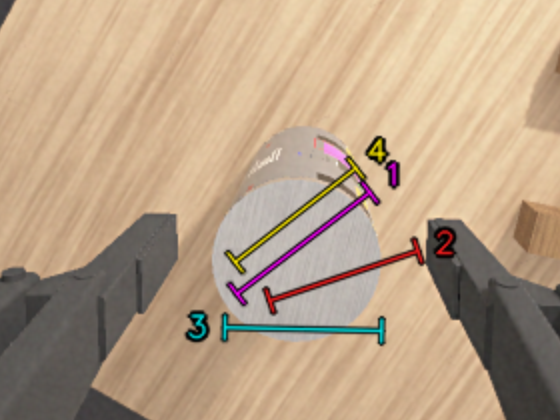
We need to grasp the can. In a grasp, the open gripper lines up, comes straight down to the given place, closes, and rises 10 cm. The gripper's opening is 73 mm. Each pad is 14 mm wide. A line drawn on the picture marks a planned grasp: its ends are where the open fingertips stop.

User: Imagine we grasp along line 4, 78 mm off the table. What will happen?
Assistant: It's held firmly, and lifts cleanly.
